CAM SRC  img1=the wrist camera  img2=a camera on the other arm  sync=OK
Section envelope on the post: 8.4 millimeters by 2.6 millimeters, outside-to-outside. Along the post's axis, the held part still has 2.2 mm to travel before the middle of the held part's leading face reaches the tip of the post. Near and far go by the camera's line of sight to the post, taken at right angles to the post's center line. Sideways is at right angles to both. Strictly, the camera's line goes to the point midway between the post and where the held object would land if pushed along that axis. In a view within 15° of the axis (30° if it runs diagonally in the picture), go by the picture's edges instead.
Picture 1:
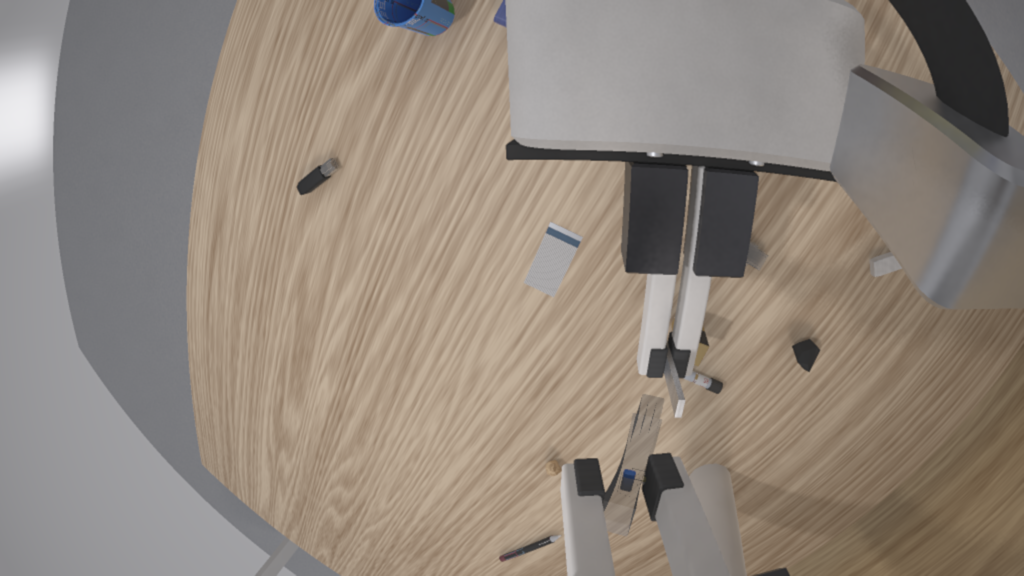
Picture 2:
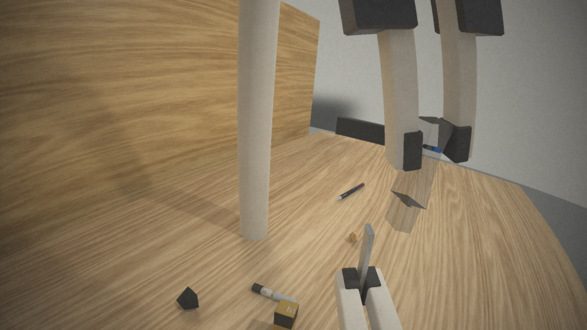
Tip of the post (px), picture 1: [679, 408]
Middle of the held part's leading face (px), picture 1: [651, 408]
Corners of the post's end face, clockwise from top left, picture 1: [678, 399], [685, 399], [681, 417], [674, 417]
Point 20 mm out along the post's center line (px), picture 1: [689, 446]
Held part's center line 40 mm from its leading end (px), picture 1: [621, 502]
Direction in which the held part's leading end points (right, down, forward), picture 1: [0.43, -0.50, 0.75]
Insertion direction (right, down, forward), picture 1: [0.16, -0.38, 0.91]
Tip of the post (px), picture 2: [369, 228]
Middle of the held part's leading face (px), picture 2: [396, 225]
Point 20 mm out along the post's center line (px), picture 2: [376, 186]
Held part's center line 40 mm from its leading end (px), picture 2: [429, 135]
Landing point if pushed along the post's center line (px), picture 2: [395, 229]
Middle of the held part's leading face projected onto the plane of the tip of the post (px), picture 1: [650, 404]
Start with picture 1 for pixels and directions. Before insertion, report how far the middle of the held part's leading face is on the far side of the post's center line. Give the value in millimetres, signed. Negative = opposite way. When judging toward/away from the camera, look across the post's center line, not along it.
-5
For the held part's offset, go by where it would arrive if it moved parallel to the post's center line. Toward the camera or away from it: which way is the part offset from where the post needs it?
Toward
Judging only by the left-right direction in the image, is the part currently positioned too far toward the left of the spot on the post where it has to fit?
Yes
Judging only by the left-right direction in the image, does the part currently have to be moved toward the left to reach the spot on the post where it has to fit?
No
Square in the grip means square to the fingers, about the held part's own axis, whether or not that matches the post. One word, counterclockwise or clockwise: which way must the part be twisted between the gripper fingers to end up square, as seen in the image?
clockwise
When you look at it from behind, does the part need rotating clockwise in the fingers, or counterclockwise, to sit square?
clockwise
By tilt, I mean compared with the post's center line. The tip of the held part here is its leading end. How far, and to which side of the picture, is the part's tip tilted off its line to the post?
19° to the right
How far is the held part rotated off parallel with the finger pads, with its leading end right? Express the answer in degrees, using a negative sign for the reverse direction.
24
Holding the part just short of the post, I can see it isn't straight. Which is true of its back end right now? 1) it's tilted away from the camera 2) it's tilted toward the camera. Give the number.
1
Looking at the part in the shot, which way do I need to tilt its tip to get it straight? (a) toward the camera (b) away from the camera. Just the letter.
b
